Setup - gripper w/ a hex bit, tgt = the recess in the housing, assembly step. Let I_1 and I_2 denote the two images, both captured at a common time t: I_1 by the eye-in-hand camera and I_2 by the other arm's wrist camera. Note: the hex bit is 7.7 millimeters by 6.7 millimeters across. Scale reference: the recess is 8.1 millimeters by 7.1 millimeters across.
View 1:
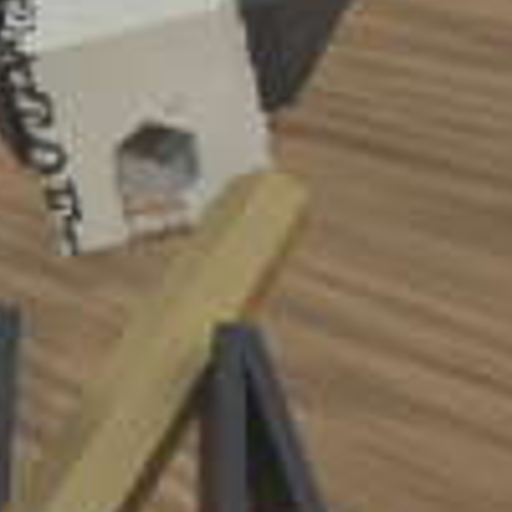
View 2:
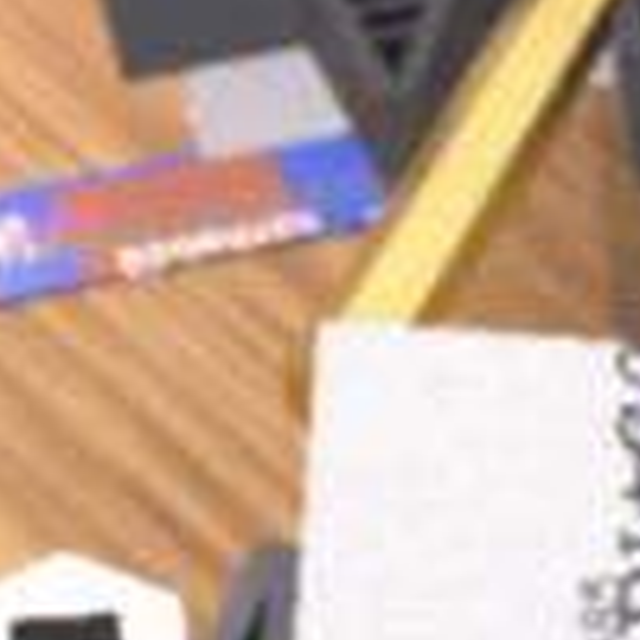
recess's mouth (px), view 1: (157, 163)
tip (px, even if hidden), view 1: (269, 203)
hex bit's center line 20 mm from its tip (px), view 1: (187, 331)
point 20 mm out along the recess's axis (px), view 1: (160, 264)
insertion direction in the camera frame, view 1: [0.07, -0.46, 0.88]
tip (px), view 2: (326, 406)
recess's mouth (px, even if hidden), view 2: (462, 460)
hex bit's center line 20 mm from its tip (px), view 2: (448, 208)
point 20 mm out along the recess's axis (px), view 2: (469, 221)
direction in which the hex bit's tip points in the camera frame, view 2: [-0.41, 0.72, -0.56]
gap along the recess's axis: 6.0 mm
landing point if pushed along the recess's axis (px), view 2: (321, 481)
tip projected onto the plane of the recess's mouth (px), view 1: (264, 175)
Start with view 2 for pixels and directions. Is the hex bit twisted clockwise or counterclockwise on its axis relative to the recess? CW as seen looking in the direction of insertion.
clockwise
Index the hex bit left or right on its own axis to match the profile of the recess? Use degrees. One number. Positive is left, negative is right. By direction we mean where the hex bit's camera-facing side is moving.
-17
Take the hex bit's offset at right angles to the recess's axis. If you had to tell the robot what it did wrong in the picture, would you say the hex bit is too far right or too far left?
I'd say it's too far left.
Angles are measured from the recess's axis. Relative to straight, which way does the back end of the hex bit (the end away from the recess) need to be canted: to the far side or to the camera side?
Camera side
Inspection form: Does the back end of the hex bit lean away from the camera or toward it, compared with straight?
The back end leans 2° away from the camera.
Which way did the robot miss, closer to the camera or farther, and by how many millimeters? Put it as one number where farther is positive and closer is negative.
+2.9 mm
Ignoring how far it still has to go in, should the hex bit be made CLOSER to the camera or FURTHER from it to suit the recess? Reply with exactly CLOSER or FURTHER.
CLOSER
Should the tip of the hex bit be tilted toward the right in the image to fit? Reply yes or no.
yes
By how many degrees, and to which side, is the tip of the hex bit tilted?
22° to the left
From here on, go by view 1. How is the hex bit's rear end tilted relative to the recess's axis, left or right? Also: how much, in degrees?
22° left
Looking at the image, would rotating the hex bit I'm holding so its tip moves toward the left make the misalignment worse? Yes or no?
No
